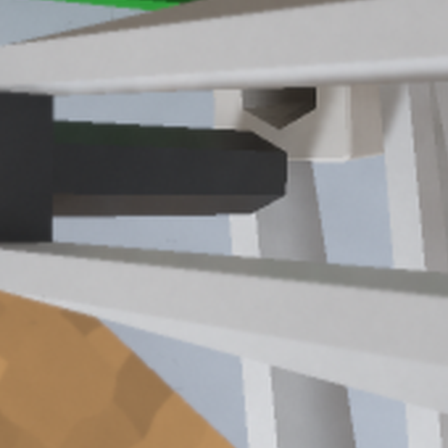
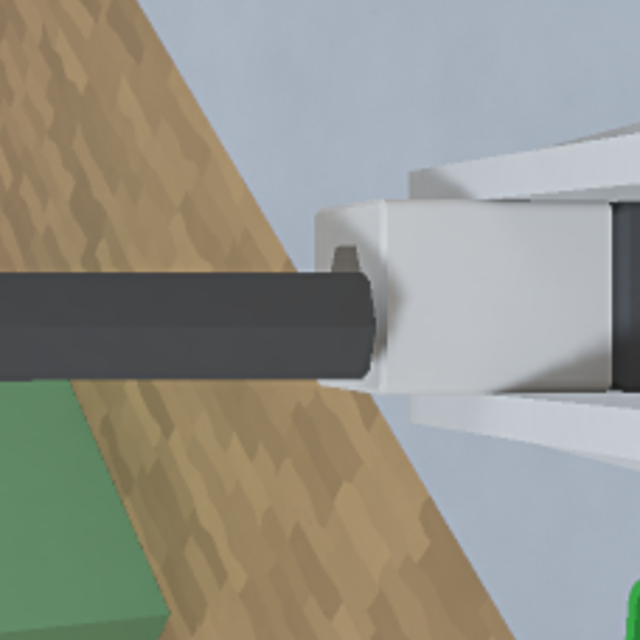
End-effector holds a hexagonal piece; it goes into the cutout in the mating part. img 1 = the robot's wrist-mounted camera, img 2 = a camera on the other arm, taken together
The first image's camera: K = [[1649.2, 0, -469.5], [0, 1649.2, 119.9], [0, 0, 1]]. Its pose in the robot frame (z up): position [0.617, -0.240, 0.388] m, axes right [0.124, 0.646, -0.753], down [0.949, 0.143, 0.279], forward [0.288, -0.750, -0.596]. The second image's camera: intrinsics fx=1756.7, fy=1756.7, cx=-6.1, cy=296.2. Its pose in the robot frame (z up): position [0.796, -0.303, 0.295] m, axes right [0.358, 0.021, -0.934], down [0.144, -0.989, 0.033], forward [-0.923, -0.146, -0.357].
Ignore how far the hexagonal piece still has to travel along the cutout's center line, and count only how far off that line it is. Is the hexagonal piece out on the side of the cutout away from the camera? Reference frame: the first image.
Yes

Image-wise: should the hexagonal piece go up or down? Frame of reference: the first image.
Up

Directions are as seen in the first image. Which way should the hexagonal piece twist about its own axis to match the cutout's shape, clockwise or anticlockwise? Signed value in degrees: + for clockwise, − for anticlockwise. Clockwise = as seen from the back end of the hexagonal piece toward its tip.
0.0

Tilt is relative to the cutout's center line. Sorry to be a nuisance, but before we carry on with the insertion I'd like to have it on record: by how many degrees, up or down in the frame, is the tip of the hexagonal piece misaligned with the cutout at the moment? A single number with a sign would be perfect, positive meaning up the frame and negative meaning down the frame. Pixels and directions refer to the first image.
-5.2°
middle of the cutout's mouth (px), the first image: [278, 86]
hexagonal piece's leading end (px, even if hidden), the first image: [253, 172]
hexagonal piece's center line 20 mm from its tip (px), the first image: [158, 170]
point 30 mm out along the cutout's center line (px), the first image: [132, 101]
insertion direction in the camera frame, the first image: [0.76, -0.06, 0.64]
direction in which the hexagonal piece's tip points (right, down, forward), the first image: [0.76, 0.03, 0.64]
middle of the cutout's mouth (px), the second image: [345, 296]
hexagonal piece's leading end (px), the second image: [363, 325]
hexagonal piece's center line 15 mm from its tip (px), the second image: [163, 325]
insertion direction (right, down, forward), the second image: [0.99, 0.00, 0.14]
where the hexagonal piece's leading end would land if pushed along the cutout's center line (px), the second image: [387, 325]
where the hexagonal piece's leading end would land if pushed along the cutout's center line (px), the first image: [261, 171]

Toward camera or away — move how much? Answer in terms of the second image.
9.2 mm away from the camera.

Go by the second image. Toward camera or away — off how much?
9.2 mm toward the camera.

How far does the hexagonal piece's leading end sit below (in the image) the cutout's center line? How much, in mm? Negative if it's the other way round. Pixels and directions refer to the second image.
2.2

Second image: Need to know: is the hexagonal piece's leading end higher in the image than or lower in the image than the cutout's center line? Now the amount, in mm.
2.2 mm lower
